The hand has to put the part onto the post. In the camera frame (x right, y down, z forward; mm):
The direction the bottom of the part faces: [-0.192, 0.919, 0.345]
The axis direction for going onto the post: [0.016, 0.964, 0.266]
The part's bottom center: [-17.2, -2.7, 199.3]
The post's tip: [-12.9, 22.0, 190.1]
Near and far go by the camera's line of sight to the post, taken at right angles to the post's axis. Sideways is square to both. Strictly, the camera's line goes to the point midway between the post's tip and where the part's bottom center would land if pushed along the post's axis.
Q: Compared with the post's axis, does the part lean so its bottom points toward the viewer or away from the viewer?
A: away

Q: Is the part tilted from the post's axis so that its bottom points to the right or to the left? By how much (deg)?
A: 11 deg left

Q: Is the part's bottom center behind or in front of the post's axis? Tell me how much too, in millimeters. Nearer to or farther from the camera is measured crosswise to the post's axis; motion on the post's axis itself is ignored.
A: 15.8 mm behind

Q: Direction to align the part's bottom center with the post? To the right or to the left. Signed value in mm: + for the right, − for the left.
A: 2.7
